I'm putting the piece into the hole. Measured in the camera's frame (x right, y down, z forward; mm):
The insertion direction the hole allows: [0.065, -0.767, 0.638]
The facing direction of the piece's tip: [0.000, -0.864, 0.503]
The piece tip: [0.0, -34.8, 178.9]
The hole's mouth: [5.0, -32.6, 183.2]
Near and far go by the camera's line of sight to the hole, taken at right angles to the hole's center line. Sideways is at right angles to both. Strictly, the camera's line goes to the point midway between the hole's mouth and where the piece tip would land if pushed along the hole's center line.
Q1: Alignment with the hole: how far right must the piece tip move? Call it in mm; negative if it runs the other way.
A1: 5.2
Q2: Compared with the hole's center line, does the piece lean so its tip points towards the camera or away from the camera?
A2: towards
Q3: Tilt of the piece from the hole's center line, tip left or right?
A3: left
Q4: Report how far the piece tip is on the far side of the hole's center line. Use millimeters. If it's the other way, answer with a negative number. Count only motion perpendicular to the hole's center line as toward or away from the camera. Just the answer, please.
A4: -4.4
